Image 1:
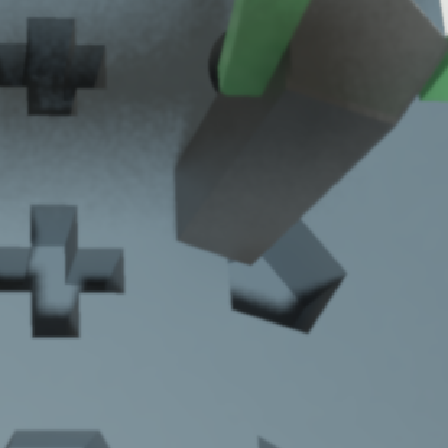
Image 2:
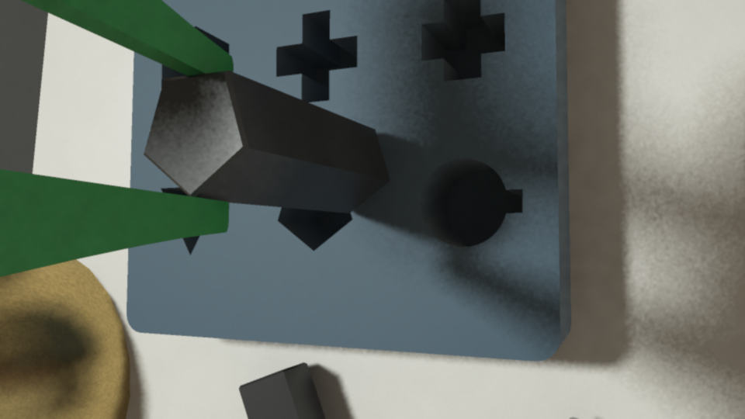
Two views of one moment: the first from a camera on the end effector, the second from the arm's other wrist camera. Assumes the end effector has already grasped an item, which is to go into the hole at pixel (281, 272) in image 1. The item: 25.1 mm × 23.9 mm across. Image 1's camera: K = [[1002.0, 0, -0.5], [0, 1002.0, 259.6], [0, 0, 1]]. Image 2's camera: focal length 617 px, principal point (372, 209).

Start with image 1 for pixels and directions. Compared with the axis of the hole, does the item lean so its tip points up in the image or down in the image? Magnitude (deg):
1° up

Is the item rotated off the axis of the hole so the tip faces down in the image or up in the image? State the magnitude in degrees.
1° up

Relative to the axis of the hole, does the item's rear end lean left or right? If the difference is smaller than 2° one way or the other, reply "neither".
neither

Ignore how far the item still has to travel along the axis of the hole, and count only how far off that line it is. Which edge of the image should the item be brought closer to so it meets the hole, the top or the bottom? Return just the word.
bottom
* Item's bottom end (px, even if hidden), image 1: (226, 207)
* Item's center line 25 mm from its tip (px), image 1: (264, 160)
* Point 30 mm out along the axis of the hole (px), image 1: (334, 221)
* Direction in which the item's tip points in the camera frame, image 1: [-0.05, 0.29, 0.96]
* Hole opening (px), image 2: (314, 206)
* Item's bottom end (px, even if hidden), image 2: (351, 167)
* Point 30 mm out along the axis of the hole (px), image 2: (258, 198)
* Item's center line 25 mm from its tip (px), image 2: (308, 157)
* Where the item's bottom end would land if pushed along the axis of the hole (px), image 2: (354, 168)
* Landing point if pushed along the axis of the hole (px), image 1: (224, 210)
